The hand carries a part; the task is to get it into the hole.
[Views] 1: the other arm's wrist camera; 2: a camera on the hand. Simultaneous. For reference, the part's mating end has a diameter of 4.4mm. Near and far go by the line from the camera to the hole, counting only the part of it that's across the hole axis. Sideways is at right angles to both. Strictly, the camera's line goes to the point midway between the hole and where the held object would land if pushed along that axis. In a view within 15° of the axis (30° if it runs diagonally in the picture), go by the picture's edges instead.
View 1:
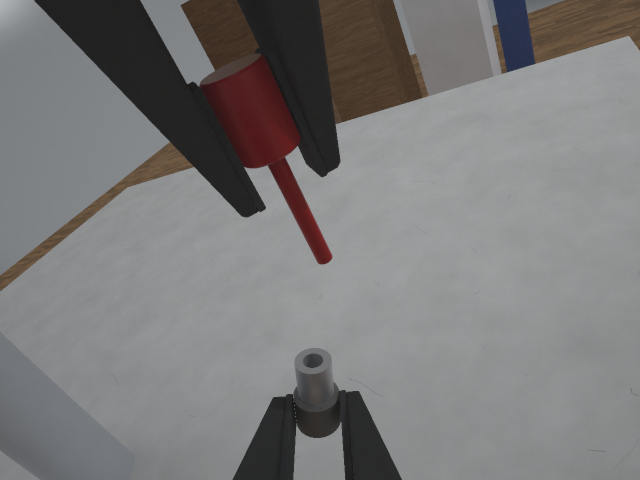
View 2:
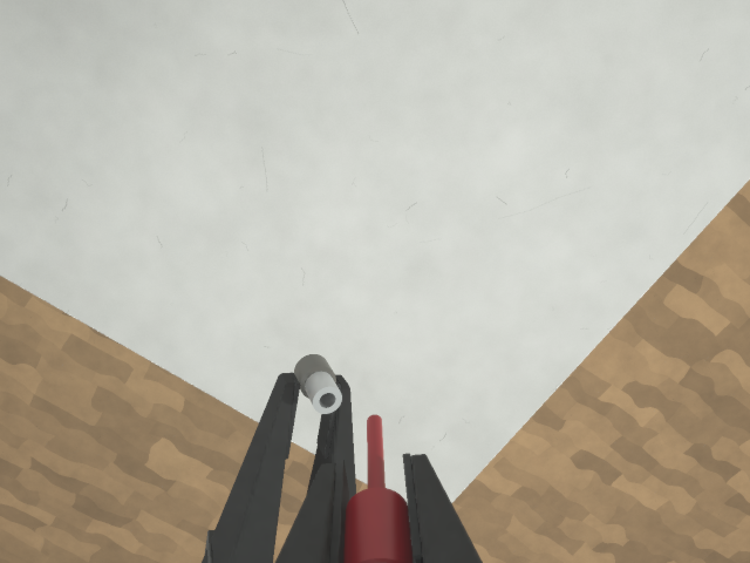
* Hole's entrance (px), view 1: [313, 360]
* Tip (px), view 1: [325, 259]
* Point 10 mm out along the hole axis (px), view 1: [310, 331]
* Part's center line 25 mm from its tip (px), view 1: [286, 182]
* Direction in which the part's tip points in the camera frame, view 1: [0.36, 0.76, 0.54]
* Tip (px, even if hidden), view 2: [374, 419]
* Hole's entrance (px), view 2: [327, 400]
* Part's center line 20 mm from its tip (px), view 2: [375, 468]
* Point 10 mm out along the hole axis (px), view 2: [335, 416]
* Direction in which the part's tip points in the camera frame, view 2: [-0.03, -0.38, 0.92]
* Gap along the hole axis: 26.7 mm
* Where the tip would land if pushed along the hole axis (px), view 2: [347, 377]
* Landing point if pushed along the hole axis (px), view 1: [331, 338]

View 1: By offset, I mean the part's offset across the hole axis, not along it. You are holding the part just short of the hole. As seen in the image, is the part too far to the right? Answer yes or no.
Yes

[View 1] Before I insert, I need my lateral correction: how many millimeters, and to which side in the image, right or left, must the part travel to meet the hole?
5.7 mm, left

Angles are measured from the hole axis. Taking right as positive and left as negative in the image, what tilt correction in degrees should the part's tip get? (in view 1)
-18°

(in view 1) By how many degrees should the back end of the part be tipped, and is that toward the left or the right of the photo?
18°, toward the right.

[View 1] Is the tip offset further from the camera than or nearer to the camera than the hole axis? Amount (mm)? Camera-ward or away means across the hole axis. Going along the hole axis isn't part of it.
8.4 mm further

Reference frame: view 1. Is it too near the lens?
No

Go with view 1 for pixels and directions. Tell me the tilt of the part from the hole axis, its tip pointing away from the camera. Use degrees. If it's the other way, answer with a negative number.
8
